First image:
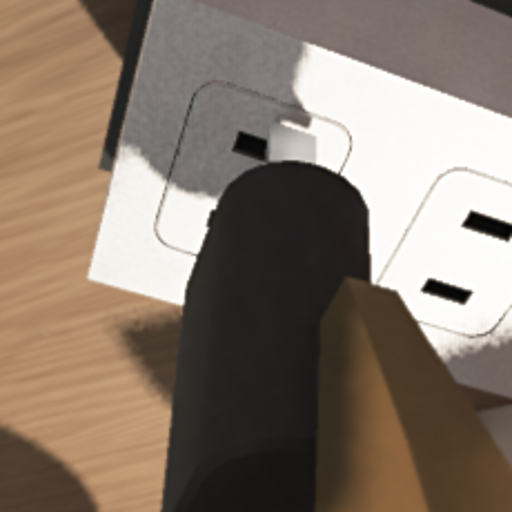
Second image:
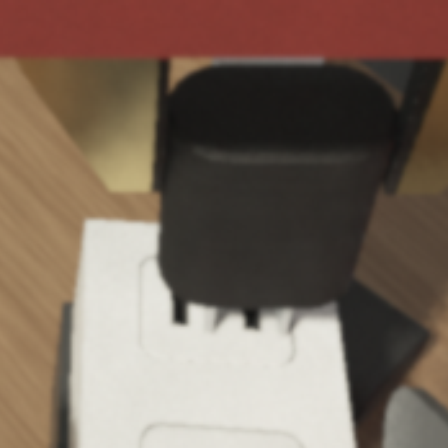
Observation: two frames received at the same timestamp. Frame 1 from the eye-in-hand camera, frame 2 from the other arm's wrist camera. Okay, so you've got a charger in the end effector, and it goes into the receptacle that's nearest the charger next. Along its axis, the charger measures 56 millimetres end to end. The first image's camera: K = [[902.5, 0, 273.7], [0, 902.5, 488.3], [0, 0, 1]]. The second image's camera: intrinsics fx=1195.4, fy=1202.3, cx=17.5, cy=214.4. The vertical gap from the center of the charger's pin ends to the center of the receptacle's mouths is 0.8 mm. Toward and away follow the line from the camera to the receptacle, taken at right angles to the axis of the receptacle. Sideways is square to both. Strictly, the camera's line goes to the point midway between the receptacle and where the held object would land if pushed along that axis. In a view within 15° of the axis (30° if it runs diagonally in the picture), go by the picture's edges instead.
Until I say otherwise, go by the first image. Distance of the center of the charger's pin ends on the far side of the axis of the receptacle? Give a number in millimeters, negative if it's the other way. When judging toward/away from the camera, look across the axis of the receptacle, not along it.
-3.9
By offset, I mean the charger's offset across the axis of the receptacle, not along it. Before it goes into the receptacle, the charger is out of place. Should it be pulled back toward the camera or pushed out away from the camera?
Pushed out
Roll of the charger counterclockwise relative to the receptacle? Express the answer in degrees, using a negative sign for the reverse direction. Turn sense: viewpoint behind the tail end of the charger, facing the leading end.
0.0
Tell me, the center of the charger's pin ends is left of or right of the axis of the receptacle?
right
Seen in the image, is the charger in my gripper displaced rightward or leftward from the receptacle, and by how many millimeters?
Rightward, 3.6 mm
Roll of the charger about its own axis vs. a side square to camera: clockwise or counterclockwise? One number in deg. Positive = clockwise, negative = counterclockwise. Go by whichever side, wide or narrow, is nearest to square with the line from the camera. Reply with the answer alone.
+17.9
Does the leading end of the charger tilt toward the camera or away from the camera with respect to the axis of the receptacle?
toward
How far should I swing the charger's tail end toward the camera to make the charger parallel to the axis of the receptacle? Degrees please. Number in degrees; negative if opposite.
+5.6
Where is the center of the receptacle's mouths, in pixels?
(248,189)
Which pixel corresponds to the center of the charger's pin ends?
(275,169)
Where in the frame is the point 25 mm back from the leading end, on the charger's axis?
(270,308)
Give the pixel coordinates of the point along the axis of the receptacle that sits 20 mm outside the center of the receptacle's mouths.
(242,284)
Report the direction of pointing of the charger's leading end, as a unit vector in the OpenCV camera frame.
[0.03, -0.85, 0.53]
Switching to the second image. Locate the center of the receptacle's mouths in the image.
(215,308)
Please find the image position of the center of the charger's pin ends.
(243,319)
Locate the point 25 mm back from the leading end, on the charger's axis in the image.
(258,236)
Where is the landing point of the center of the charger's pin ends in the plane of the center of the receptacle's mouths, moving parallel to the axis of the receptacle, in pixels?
(242,321)
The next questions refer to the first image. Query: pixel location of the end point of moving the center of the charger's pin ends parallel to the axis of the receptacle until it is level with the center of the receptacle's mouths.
(276,166)
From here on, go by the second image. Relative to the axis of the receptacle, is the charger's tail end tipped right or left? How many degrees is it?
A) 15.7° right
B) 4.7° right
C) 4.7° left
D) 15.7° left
C
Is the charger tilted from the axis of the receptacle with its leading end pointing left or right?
right
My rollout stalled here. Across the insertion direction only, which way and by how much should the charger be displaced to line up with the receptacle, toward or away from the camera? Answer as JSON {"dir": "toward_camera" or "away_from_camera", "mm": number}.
{"dir": "away_from_camera", "mm": 0.7}
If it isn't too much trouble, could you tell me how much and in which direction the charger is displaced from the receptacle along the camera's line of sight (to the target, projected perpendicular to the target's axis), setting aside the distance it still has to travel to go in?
0.7 mm toward the camera
